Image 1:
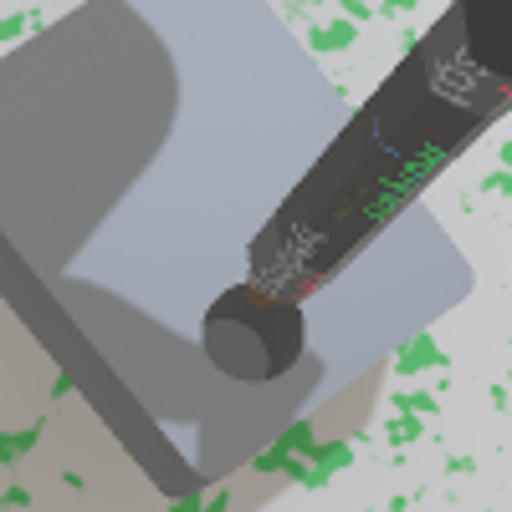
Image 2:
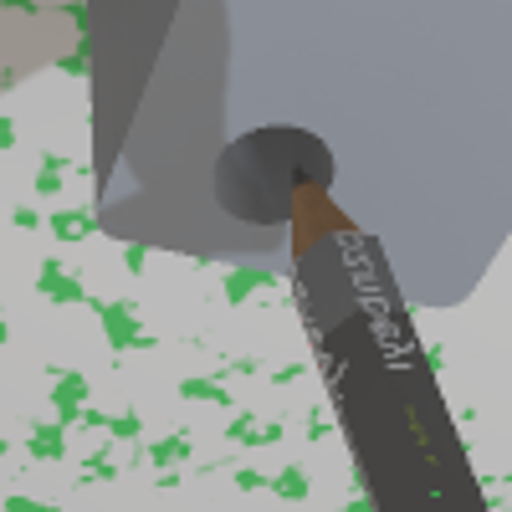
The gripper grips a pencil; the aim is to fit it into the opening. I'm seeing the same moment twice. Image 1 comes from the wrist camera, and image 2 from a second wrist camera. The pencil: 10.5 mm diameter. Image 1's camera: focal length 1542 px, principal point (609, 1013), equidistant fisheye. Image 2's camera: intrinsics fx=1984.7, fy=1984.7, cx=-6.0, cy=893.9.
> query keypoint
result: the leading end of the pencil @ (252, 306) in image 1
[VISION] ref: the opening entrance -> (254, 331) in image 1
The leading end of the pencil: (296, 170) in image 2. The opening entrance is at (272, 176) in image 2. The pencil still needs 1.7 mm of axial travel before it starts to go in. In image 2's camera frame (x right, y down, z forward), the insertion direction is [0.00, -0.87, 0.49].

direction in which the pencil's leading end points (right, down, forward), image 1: [-0.48, -0.09, 0.87]

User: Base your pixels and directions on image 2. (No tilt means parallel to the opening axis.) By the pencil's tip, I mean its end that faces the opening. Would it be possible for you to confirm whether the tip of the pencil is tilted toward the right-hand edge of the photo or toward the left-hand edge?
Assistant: It is tilted toward the left-hand edge.
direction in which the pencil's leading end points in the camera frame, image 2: [-0.19, -0.85, 0.48]
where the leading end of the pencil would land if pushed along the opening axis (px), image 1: (249, 308)

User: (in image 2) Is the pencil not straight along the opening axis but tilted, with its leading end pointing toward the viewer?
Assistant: yes

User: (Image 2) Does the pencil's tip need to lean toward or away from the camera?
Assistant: It needs to lean away from the camera.
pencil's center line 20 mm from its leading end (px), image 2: (349, 307)
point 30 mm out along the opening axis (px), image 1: (302, 283)

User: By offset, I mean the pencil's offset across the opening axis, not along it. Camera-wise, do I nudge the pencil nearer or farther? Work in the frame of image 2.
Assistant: farther

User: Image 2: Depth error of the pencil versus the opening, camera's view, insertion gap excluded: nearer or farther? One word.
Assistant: nearer
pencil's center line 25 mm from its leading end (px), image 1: (318, 231)

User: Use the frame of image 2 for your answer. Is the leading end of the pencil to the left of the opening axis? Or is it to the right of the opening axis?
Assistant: right
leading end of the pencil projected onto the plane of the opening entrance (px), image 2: (295, 158)
